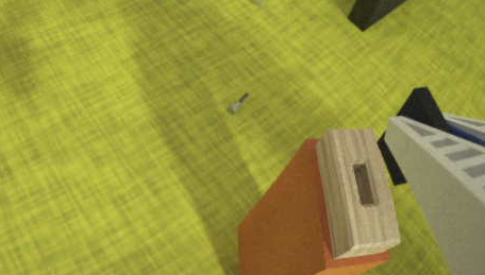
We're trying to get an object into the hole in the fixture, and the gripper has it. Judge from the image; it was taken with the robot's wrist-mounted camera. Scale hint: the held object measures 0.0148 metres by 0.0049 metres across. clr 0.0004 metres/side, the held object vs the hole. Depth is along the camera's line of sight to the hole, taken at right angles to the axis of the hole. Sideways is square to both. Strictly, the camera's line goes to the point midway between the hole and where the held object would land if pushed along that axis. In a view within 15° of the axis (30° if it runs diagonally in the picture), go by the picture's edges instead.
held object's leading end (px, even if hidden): [390, 163]
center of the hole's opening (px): [365, 182]
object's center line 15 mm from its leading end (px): [416, 132]
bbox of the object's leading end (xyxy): [377, 142, 404, 185]
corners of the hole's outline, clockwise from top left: [354, 162], [367, 161], [376, 202], [362, 203]
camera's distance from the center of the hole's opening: 15.0 cm
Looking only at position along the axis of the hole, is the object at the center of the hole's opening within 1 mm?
no
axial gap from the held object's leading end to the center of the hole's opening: 0.027 m
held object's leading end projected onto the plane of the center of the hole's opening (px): [349, 199]
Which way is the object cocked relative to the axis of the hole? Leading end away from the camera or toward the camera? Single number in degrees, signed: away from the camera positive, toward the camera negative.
0
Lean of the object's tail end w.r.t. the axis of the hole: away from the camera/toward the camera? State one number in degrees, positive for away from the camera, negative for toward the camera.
0
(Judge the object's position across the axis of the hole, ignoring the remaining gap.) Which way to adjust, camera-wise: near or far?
Far.
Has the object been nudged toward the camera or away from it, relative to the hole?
Toward it
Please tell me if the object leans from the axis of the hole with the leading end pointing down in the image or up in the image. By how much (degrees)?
5° down
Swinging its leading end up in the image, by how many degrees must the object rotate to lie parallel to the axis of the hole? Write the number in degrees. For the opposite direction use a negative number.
5
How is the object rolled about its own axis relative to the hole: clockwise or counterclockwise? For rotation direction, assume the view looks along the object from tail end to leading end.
counterclockwise
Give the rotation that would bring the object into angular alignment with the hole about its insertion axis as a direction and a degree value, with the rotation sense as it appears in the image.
clockwise 5 deg
